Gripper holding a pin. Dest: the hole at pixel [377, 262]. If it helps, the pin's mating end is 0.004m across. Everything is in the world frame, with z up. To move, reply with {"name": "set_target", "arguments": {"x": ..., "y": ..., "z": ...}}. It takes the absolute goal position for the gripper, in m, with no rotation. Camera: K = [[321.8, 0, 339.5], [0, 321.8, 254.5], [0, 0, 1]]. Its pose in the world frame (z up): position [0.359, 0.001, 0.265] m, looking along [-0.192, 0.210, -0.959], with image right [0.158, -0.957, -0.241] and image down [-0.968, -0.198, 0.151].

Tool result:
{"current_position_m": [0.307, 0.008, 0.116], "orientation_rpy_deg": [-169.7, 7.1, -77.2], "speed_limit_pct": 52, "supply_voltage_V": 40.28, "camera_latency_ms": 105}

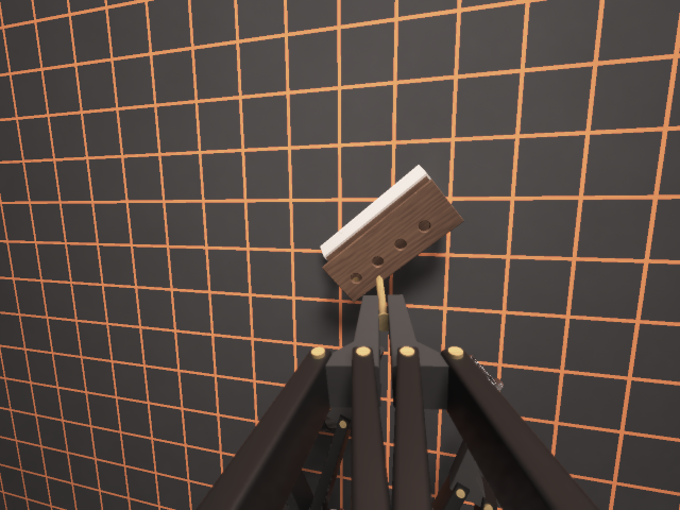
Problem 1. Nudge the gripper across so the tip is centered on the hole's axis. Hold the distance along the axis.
{"name": "set_target", "arguments": {"x": 0.313, "y": 0.010, "z": 0.117}}
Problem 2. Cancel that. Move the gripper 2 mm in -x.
{"name": "set_target", "arguments": {"x": 0.305, "y": 0.008, "z": 0.116}}
